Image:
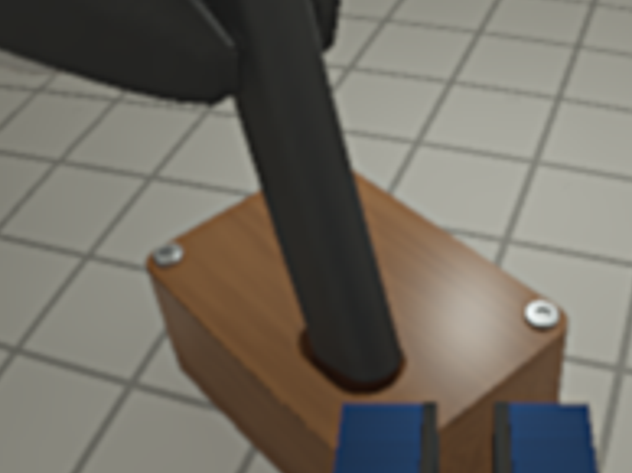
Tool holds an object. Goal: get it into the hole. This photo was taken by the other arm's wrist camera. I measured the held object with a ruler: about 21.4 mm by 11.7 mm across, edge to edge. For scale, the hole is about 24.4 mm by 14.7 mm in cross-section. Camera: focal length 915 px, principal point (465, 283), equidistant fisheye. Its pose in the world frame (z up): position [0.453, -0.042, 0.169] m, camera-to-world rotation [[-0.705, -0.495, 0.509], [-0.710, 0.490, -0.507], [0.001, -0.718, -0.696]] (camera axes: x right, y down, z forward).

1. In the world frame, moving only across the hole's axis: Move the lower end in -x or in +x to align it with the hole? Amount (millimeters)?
4.5 mm +x

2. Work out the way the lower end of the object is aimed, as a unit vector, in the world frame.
[-0.25, 0.00, -0.97]

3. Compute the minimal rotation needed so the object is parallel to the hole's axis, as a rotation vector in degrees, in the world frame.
[0, -15, 0]

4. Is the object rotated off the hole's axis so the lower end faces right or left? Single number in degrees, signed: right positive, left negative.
8

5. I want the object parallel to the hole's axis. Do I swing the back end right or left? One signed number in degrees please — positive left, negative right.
-8

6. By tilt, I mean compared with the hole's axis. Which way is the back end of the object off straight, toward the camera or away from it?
Away from the camera, by 12°.

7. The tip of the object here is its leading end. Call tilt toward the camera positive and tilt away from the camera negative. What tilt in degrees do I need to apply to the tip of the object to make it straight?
-12°

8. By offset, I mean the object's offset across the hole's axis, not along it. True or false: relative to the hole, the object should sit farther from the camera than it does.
True

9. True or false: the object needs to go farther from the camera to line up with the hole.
True

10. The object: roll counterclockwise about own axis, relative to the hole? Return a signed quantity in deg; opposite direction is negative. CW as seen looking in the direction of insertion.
0

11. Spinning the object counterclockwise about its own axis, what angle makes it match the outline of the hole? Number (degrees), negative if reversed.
0

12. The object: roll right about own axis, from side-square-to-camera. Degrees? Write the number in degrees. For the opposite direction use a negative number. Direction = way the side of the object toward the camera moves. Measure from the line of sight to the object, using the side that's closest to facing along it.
28

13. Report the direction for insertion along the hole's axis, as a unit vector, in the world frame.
[0.00, 0.00, -1.00]
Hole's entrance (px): (347, 350)
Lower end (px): (358, 356)
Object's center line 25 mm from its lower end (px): (325, 246)
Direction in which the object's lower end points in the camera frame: [0.18, 0.82, 0.54]
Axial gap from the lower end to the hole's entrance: 2.5 mm
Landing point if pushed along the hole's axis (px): (359, 364)
